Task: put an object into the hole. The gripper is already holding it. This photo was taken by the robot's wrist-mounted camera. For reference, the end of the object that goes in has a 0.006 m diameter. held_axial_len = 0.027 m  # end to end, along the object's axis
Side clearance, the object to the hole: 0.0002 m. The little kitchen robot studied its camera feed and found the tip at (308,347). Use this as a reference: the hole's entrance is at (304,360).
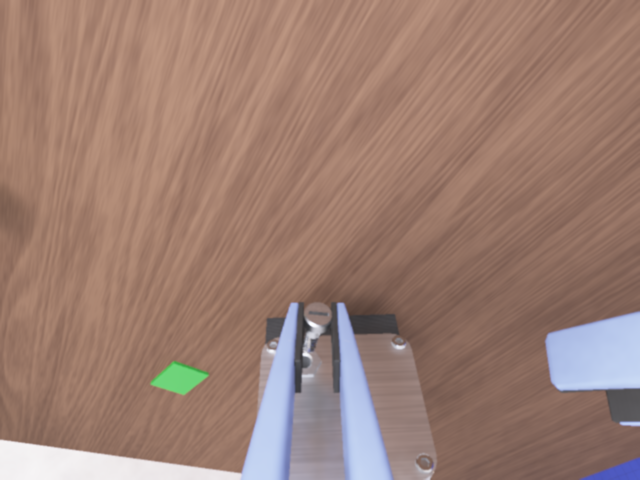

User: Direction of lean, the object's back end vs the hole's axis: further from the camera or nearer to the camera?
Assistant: nearer

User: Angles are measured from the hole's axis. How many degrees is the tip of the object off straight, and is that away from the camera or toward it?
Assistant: 5°, away from the camera

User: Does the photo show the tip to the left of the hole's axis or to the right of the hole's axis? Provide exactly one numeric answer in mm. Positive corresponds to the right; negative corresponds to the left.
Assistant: 2.0

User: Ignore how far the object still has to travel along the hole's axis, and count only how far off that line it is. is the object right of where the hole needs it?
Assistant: yes

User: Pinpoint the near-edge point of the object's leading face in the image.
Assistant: (308,353)

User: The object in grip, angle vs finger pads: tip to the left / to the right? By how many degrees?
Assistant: left, 9°

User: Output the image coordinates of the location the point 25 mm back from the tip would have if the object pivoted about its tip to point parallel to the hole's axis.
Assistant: (307,311)

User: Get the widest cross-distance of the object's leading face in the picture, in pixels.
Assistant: 13 px

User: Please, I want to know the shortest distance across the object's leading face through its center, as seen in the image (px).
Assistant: 12 px

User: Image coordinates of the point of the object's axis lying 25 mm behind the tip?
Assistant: (318,316)

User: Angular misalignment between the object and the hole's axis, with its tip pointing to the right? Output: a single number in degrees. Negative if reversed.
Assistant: -9

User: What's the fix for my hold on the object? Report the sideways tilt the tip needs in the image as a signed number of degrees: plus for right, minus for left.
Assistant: 9°
